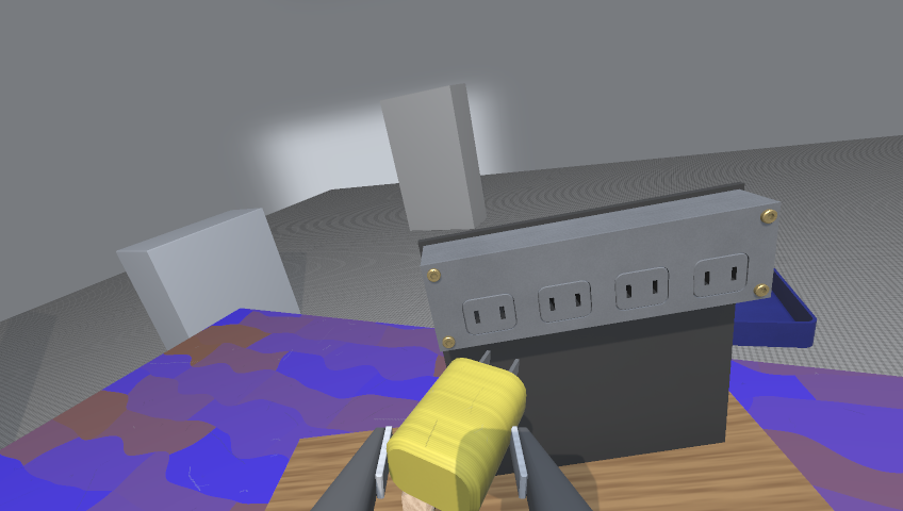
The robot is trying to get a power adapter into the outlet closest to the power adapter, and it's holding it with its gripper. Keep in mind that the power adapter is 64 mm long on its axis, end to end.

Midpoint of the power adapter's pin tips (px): (502, 360)
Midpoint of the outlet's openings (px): (489, 314)
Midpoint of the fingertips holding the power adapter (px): (451, 436)
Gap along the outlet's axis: 34 mm
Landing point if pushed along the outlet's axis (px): (494, 319)
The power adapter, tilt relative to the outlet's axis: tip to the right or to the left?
Right
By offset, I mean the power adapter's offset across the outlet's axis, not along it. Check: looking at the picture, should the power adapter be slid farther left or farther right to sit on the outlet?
Farther left
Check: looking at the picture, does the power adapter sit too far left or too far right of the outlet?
Too far right
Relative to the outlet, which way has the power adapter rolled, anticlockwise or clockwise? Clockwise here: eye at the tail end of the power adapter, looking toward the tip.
Clockwise
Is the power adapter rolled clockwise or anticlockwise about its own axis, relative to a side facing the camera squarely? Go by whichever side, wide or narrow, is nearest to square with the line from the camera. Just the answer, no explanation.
Anticlockwise
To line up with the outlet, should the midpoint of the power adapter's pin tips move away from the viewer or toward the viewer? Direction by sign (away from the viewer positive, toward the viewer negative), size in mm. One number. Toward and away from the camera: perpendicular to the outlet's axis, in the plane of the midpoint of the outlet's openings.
-3
